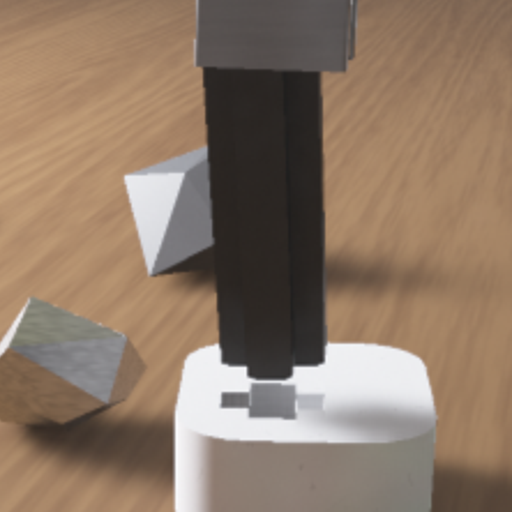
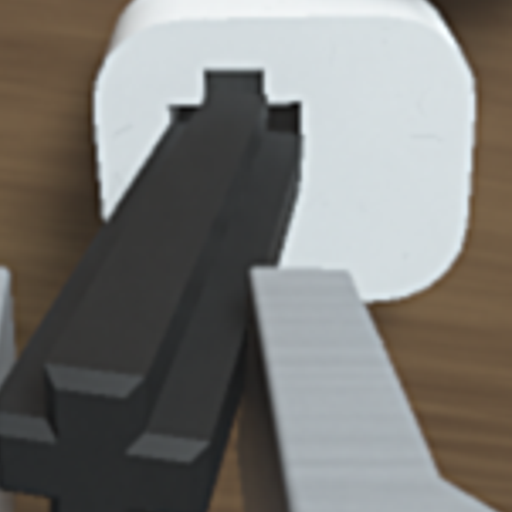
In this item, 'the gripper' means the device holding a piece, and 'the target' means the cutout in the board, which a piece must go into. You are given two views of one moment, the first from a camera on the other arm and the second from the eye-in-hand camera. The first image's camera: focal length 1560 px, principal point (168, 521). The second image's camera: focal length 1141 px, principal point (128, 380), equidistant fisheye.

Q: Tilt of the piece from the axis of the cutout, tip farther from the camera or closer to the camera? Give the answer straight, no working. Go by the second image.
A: farther
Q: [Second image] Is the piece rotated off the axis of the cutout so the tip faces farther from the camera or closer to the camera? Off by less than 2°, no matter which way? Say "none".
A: farther
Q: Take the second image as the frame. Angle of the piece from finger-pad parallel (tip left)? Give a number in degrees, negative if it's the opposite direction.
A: -13
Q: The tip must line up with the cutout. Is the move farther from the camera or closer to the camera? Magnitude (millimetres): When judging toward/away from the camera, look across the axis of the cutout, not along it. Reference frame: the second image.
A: 0 mm
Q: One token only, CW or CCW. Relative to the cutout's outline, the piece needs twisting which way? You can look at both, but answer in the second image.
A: CCW
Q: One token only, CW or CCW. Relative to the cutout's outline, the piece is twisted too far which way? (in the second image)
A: CW
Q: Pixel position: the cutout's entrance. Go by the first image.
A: (272, 400)
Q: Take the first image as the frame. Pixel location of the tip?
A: (274, 359)
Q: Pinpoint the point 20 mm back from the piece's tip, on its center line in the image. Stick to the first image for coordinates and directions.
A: (270, 248)
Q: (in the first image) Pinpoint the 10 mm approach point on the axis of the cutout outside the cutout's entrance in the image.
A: (273, 344)
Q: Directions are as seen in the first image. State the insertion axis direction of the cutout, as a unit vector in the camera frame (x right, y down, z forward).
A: [0.01, 0.91, 0.41]
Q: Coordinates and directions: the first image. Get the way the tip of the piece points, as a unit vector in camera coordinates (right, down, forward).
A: [0.07, 0.84, 0.54]
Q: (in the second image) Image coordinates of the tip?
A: (236, 152)
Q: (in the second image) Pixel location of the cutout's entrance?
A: (235, 130)
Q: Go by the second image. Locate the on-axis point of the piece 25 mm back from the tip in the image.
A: (202, 228)
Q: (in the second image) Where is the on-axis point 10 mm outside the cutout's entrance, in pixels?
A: (236, 159)
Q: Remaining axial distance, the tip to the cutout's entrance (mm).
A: 7 mm
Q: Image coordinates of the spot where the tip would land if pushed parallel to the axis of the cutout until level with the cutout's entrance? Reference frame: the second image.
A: (236, 131)
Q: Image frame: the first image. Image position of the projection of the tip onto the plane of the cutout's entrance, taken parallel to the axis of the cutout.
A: (273, 400)
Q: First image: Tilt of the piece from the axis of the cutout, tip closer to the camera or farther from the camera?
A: farther
